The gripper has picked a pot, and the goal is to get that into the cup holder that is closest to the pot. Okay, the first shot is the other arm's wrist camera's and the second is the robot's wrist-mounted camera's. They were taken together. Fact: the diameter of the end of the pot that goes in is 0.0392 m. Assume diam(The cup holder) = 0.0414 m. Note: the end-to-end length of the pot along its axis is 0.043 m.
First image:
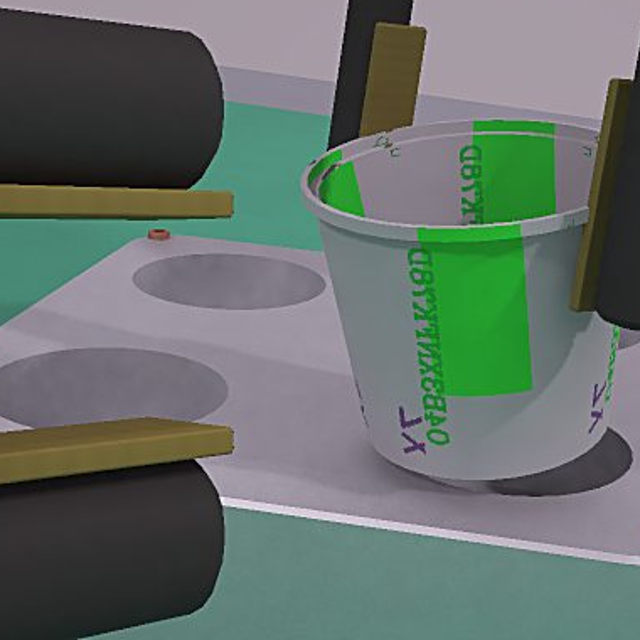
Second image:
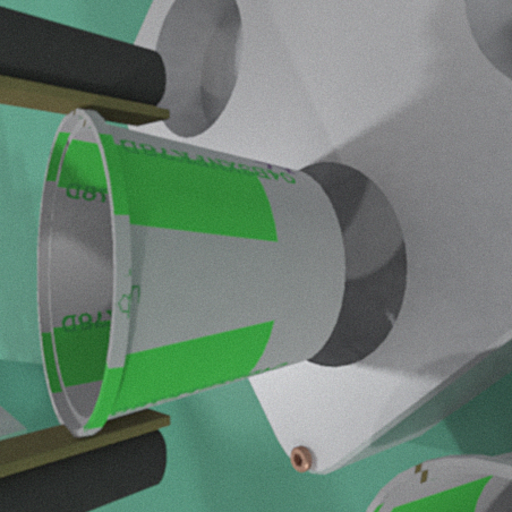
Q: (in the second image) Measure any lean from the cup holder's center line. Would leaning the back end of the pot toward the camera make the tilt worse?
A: No
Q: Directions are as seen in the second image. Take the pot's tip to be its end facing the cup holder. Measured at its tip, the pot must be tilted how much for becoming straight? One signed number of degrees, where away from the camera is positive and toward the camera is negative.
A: +10°
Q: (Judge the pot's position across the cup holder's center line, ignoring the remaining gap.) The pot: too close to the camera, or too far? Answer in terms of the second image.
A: Too far
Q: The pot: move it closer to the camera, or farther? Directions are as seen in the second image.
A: Closer
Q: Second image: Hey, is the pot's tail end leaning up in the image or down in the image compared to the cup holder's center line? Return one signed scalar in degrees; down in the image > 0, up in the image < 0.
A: -1
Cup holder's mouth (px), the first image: x=507, y=442
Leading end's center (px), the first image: x=487, y=418
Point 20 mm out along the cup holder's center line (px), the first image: x=518, y=327
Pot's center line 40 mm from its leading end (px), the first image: x=474, y=184
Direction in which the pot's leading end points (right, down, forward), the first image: [0.05, 0.94, 0.34]
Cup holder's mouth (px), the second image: x=320, y=263
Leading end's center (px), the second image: x=282, y=265
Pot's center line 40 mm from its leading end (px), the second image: x=83, y=269
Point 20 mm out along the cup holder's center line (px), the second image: x=244, y=267
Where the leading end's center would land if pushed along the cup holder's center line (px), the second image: x=301, y=264
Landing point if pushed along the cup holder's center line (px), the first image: x=484, y=449
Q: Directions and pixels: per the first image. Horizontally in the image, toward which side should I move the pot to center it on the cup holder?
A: The right.
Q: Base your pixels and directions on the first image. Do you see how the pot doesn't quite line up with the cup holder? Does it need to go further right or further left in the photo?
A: It needs to go further right.
